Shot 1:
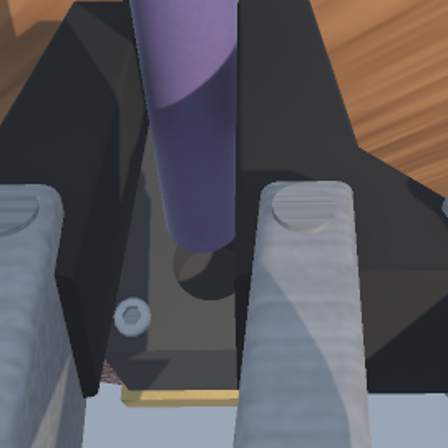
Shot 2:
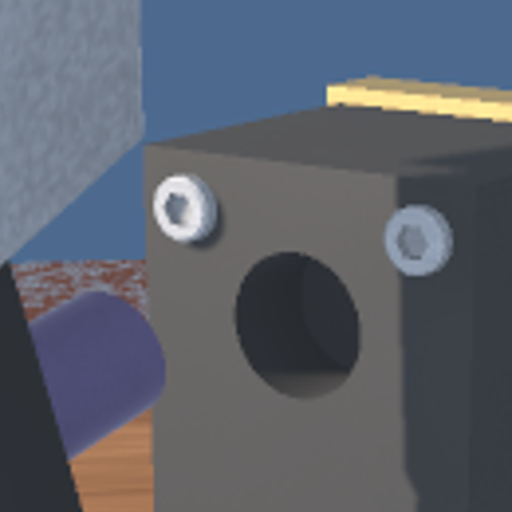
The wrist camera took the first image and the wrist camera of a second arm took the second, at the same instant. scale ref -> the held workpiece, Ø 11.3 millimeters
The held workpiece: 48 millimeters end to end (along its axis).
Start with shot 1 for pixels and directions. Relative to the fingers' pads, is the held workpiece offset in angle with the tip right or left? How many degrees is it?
Left, 0.2 degrees
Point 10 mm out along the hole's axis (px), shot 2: (237, 348)
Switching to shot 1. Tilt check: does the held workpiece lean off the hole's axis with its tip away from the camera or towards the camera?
Towards
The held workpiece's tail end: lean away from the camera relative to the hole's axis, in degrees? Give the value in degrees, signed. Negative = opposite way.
9.3
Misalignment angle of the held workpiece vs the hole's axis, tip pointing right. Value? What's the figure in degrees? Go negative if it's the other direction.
-1.7
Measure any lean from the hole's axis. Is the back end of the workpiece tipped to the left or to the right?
right
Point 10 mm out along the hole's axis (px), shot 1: (209, 241)
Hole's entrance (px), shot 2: (296, 326)
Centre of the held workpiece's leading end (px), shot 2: (111, 353)
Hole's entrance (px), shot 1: (211, 261)
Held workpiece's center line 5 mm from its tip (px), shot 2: (74, 375)
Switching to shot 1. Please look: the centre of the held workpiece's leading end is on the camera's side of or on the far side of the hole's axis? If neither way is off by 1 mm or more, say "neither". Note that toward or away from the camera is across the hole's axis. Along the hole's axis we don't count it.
Camera's side
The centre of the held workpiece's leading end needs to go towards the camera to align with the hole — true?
No
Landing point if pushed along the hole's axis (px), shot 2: (295, 290)
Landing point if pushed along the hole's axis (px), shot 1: (212, 280)
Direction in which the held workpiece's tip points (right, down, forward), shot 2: [0.48, -0.45, 0.76]
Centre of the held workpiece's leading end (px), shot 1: (203, 219)
